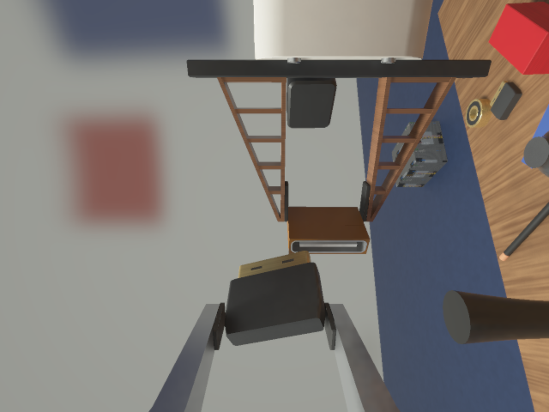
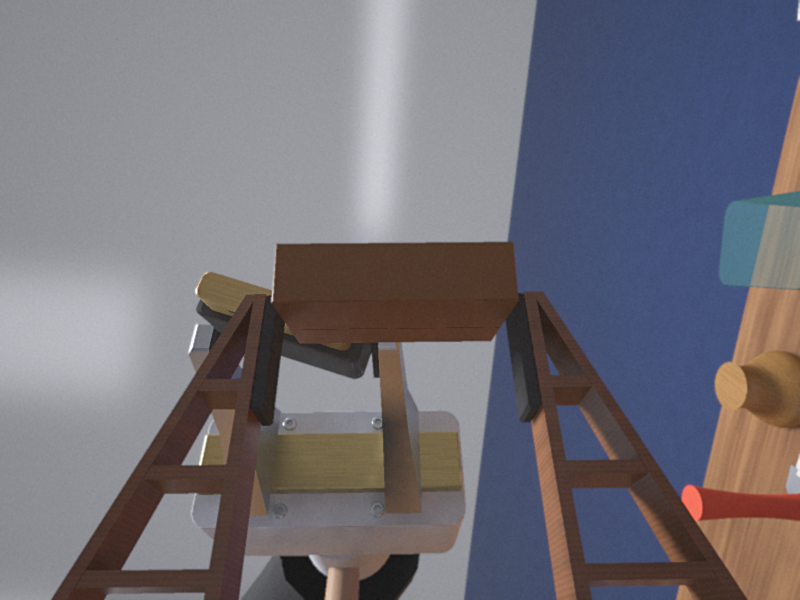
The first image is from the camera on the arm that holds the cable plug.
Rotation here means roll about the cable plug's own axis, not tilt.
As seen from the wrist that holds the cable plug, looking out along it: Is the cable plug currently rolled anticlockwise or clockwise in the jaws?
Anticlockwise
